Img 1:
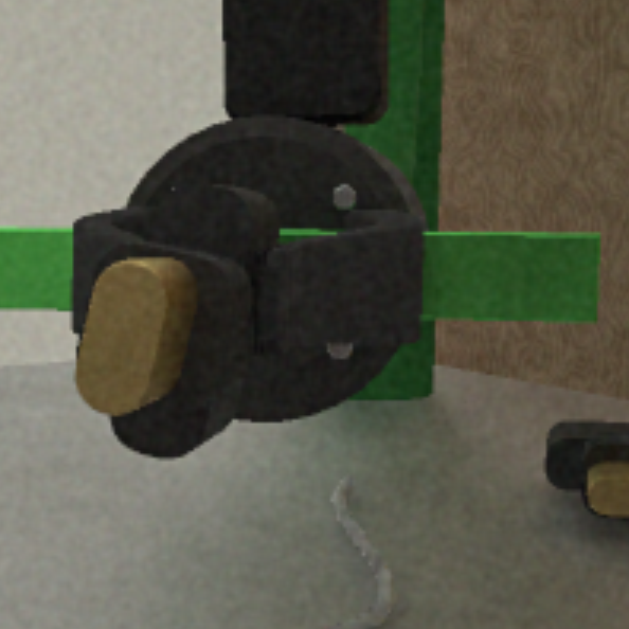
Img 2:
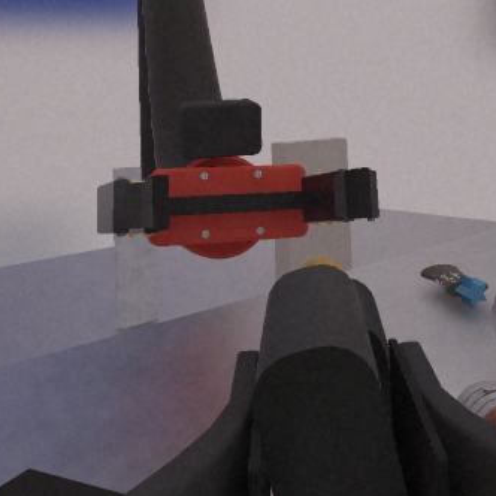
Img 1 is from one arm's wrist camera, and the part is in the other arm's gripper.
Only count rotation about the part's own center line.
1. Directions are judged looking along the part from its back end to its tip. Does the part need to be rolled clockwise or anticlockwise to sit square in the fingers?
Clockwise
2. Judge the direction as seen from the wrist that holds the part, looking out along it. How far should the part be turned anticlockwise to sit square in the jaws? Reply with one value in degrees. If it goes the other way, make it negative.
-12
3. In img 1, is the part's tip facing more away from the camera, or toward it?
Toward
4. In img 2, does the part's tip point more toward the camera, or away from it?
Away
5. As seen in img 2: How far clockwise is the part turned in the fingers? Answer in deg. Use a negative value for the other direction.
-12
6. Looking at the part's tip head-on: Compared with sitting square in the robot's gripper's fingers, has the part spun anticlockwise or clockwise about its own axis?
Clockwise
